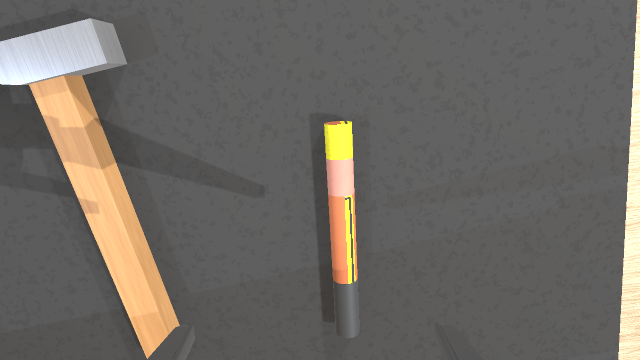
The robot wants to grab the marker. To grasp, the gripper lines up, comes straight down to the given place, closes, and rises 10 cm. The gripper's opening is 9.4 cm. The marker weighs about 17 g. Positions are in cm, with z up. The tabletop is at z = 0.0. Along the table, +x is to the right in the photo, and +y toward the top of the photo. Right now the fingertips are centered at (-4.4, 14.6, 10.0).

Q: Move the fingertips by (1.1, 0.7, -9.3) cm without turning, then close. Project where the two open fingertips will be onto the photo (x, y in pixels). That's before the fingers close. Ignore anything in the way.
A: (256, 223) and (407, 223)

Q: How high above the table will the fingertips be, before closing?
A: 0.7 cm

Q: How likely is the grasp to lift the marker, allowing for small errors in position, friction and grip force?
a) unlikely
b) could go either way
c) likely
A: c
